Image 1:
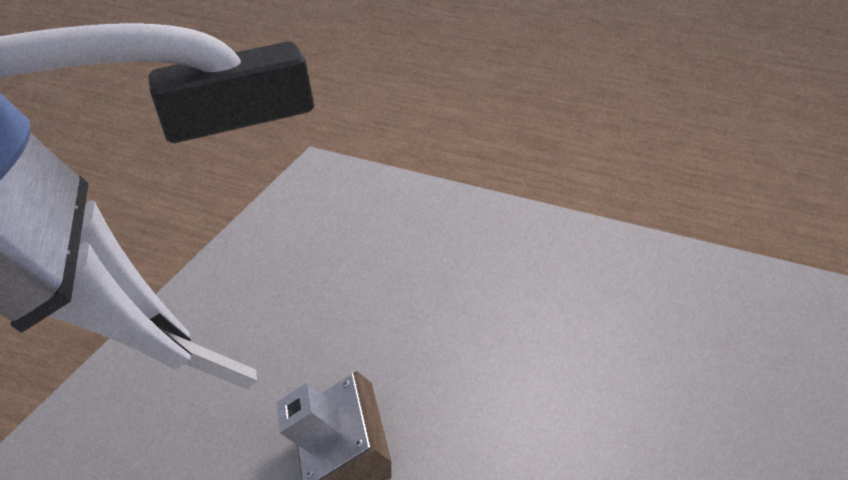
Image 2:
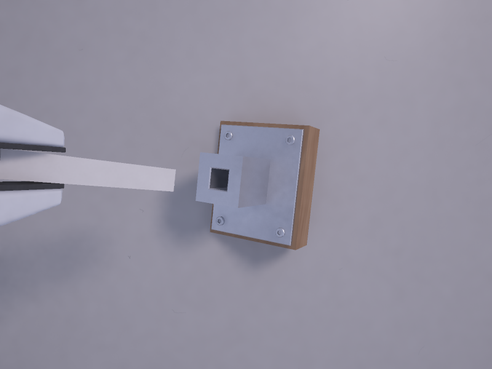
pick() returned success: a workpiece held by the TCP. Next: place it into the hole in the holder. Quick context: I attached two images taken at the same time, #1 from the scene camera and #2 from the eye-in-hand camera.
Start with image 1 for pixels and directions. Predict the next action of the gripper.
Swing the workpiece's rear end 11° up in the image and 11° closer to the camera, pivoting on its tip. Turn it 2° clockwise, as seen from its rear end. Shift the workpiece 0.8 mm up in the image. Then push it straight in.
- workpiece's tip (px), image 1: (252, 380)
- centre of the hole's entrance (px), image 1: (293, 407)
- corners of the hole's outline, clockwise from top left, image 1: (286, 405), (298, 397), (300, 409), (287, 417)
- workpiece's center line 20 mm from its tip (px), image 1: (219, 366)
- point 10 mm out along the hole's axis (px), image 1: (281, 398)
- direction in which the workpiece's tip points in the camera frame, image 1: [0.73, 0.45, 0.51]
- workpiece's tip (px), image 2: (168, 179)
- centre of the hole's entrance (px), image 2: (218, 179)
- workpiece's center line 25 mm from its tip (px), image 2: (102, 173)
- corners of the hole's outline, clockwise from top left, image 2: (210, 168), (228, 170), (226, 190), (209, 188)
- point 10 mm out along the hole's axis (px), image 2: (205, 179)
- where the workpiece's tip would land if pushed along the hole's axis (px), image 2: (217, 179)
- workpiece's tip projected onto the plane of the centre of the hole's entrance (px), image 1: (292, 408)
